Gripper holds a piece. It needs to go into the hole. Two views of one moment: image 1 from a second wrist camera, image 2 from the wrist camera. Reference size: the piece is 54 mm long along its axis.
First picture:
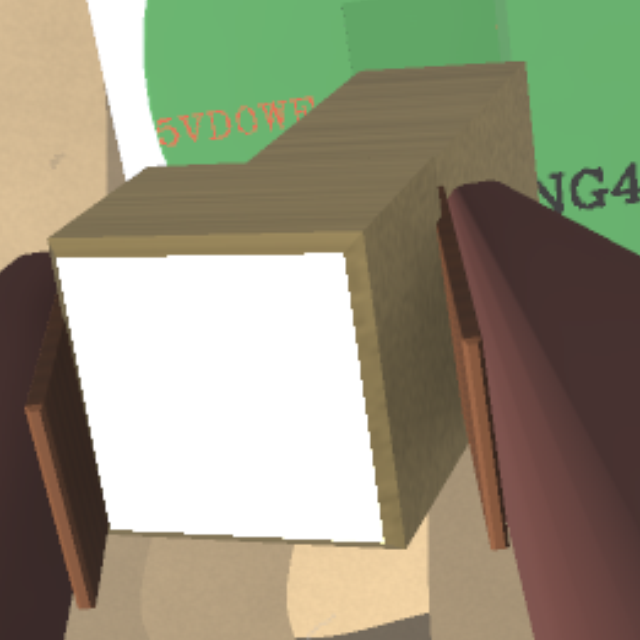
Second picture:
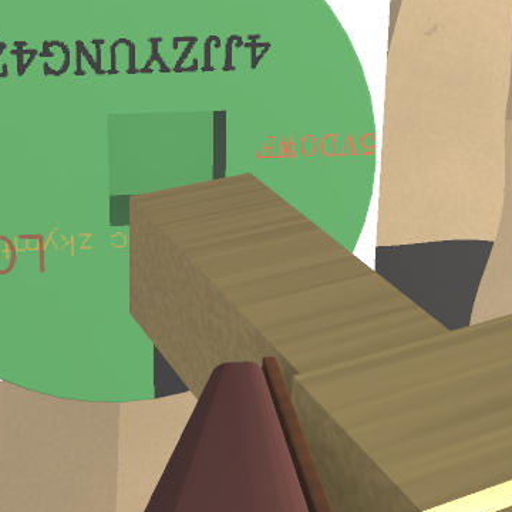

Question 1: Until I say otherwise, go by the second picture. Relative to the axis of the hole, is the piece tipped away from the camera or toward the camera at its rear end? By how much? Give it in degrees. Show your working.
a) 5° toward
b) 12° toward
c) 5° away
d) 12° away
Tip at (185, 239)
30 mm back along its center line: (335, 390)
If it were straight, that would be at (223, 369)
The difference has a component of 63.6 px away from the camera
At about 10.02 px/mm, that's 63.6 / 10.02 = 6.3 mm
Its rear end leans asin(6.3 / 30) = 12° that way, so its tip points toward the camera
=> d

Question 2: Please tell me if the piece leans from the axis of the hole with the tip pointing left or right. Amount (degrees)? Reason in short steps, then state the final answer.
Tip at (185, 239)
30 mm back along its center line: (335, 390)
If it were straight, that would be at (223, 369)
The difference has a component of 103.0 px right
At about 11.42 px/mm, that's 103.0 / 11.42 = 9.0 mm
Its rear end leans asin(9.0 / 30) = 17° that way, so its tip points left
=> Left, 17°

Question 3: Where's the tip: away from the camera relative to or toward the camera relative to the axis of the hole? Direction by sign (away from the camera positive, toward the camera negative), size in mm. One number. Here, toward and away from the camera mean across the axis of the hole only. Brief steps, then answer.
The second picture: tip at (185, 239), hole at (167, 169)
The first picture: tip at (453, 145), hole at (431, 67)
Let g be the gap along the axis, d the offset away from the second picture's camera, and s the offset to the right in the second picture
s ≈ -0.3 mm
In the second picture it looks 8.3 mm out along the axis: 0.32 g + 0.95 d = 8.3
In the first picture it looks 7.1 mm out along the axis: 0.35 g - 0.93 d + 0.13 s = 7.1
Solving: g = 23.0 mm, d = 1.0 mm
=> +1.0

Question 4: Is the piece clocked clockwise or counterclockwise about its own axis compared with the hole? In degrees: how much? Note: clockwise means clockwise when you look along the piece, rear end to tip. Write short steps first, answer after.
Across its tip, its midline runs from (133, 250) to (235, 228)
Matched to the hole, that would run from (133, 249) to (235, 229)
So it's rolled about 1° counterclockwise
=> Counterclockwise, 1°

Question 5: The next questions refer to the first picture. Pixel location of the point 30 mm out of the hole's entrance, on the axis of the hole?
(462, 187)

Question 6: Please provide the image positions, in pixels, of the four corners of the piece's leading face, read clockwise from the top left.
(374, 77), (518, 69), (532, 213), (392, 217)

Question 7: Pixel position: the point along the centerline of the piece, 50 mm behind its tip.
(245, 372)

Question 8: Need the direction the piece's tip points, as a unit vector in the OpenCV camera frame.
[0.35, -0.38, 0.86]

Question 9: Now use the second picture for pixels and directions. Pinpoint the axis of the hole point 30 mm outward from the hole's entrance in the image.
(192, 254)

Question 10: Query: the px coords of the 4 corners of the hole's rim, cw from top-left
(107, 114), (226, 110), (225, 222), (109, 226)

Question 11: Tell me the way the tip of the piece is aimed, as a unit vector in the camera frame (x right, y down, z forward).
[-0.39, -0.38, 0.84]

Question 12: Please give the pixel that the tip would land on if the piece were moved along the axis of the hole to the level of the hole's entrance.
(167, 176)

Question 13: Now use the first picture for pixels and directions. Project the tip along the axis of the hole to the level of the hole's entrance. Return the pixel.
(430, 58)

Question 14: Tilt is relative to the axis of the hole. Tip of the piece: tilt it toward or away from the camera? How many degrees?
Toward, 10°

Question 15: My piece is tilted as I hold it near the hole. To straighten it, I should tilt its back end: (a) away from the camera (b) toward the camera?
a
